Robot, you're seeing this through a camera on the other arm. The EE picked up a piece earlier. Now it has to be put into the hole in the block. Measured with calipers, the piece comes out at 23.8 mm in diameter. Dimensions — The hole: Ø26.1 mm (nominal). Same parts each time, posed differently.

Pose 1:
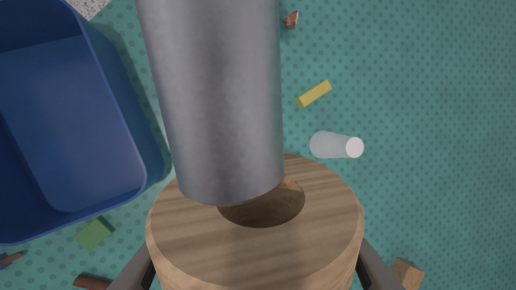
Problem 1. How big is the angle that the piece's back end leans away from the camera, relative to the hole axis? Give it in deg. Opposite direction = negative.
4.1

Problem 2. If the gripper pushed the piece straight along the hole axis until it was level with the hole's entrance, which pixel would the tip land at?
(237, 214)

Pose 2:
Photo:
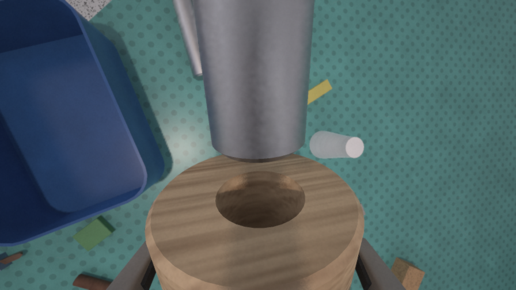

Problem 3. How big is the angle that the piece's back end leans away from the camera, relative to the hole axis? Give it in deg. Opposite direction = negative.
0.0

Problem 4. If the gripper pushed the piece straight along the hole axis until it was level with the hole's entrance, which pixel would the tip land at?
(260, 193)

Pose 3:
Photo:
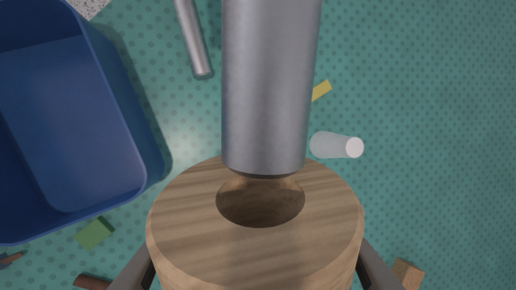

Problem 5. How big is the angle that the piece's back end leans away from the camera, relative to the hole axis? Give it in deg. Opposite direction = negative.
9.2

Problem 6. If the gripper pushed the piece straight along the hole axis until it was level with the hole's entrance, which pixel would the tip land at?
(262, 188)

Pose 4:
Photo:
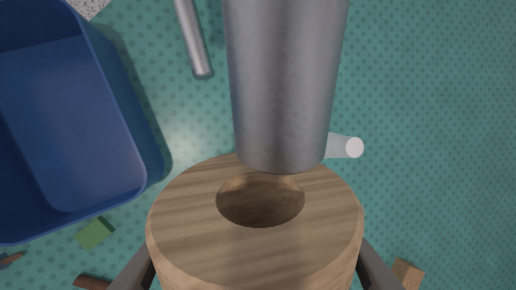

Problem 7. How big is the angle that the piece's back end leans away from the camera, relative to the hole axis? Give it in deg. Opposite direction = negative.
-5.6

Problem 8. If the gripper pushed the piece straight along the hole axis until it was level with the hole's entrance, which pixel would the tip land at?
(278, 190)

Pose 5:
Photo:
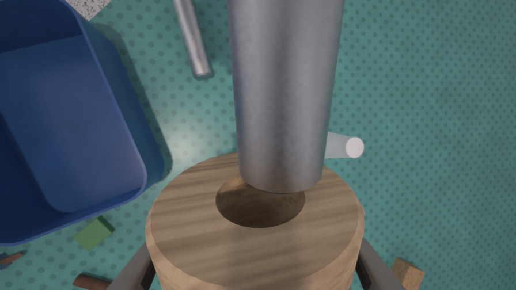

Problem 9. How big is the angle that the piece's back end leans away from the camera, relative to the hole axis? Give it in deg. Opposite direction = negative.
-1.2

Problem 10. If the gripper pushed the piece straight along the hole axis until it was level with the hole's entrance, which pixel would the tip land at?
(279, 188)
